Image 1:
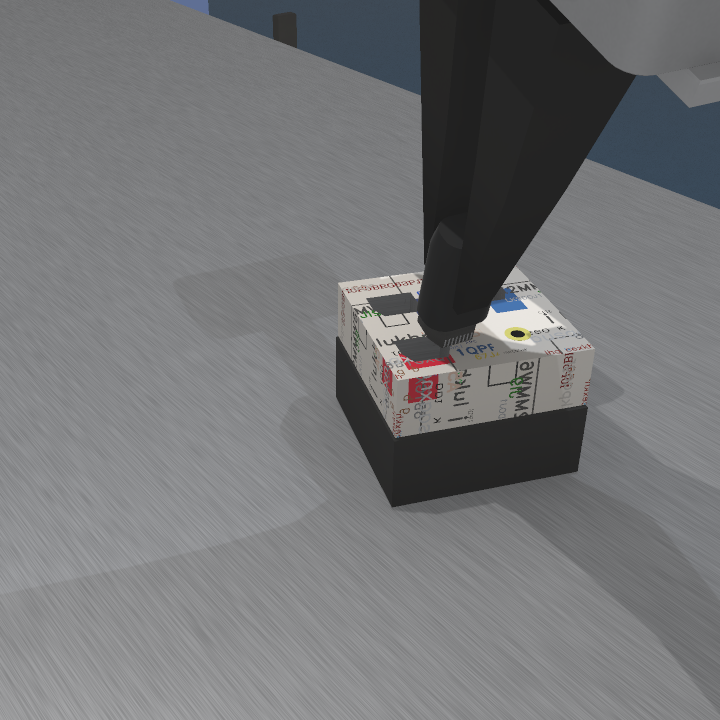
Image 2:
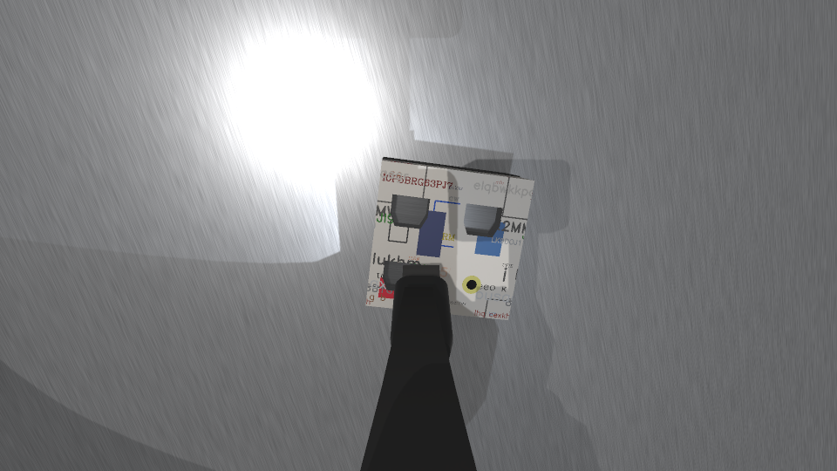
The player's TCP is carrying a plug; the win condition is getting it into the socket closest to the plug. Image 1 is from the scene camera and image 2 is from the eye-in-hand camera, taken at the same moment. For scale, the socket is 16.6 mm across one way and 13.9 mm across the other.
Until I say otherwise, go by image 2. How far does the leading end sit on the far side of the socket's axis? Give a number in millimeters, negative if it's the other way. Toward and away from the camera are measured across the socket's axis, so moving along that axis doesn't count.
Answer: -0.2
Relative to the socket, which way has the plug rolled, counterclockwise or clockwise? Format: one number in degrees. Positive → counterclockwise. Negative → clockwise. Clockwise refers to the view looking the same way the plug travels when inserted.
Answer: 8
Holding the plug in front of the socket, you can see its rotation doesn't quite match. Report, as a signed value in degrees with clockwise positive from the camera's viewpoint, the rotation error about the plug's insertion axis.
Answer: -8 degrees
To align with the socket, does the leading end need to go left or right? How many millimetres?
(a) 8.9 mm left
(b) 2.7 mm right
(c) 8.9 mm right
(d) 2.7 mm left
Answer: a
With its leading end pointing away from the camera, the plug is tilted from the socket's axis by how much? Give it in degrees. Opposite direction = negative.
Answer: -18
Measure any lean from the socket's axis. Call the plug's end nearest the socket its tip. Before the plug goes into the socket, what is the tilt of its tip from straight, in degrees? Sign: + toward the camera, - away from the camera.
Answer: +18°
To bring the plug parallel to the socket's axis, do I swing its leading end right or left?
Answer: left
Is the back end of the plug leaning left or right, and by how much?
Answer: Left, 5°
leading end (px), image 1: (447, 329)
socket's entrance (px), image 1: (424, 348)
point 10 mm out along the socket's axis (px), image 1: (426, 321)
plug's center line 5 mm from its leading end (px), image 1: (450, 319)
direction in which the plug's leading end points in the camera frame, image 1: [-0.09, 0.63, 0.77]
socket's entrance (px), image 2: (401, 277)
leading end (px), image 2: (421, 277)
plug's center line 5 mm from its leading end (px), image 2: (421, 283)
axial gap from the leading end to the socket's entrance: 4.2 mm
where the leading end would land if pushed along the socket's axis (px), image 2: (420, 274)
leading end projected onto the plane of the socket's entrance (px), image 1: (446, 340)
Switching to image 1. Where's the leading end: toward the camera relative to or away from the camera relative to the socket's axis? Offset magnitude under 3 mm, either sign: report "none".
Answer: away
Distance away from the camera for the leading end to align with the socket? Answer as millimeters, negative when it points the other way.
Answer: -5.5
